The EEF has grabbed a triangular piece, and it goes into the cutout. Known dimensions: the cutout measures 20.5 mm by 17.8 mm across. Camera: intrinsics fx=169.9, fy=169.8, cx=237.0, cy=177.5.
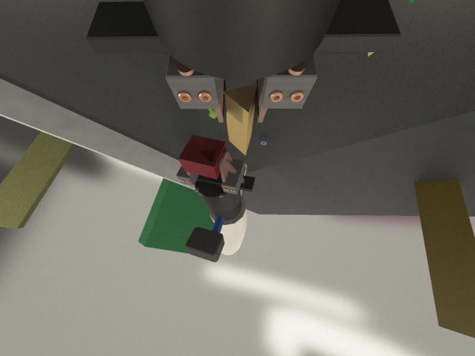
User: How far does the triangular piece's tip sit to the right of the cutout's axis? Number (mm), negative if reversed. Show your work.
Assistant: Tip at (241, 143), cutout at (209, 153)
Gap along the axis ≈ 23.8 mm
Pushed straight in, it lands at (241, 160)
Its miss has a component of 31.4 px to the right
Scale that way ≈ 1.01 px/mm
Offset = 31.4 / 1.01 = 31.1 mm
Answer: 31.1
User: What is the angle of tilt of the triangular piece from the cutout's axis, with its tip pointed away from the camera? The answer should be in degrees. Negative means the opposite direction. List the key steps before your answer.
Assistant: If it were straight, the triangular piece would be seen about 43° from end-on
It's seen about 28° from end-on
Its back end leans 43 - 28 = 15° nearer to the camera, so its tip points further from the camera
Answer: 15
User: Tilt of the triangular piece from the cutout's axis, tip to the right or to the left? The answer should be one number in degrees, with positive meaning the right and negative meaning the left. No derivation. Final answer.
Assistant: 2
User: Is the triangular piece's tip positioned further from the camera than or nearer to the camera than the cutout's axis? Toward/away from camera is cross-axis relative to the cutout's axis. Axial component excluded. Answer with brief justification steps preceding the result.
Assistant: Tip at (241, 143), cutout at (209, 153)
Gap along the axis ≈ 23.8 mm
Pushed straight in, it lands at (241, 160)
Its miss has a component of 10.3 px nearer to the camera
Scale that way ≈ 0.8 px/mm
Offset = 10.3 / 0.8 = 12.9 mm
Answer: nearer
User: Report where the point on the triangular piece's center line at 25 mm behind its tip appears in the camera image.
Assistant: (242, 127)
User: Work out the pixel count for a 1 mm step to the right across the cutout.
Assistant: 1.0
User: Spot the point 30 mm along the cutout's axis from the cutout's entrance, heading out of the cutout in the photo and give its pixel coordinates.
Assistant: (203, 131)
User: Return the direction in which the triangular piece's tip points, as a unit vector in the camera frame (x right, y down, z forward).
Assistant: [0.02, 0.28, 0.96]
